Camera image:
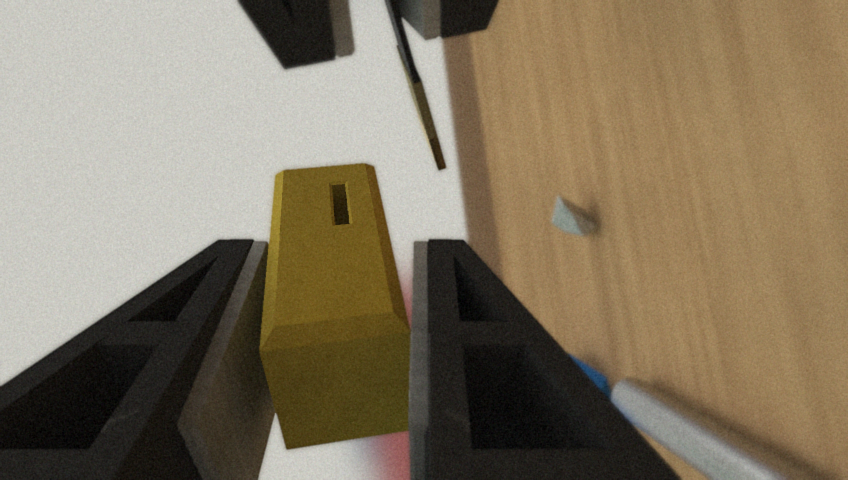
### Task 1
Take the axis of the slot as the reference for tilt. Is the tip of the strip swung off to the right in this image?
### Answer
Yes.

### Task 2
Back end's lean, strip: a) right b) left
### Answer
b

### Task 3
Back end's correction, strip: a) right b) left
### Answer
a

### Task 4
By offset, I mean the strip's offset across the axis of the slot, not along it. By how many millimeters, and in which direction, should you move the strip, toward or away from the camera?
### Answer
2 mm away from the camera

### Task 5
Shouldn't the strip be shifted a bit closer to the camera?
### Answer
No

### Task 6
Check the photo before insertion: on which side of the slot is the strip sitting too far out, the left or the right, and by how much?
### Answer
The right, 11 mm

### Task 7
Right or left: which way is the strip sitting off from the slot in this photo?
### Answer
right

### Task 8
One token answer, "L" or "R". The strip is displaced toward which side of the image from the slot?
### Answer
R

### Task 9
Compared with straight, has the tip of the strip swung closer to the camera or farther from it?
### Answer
farther
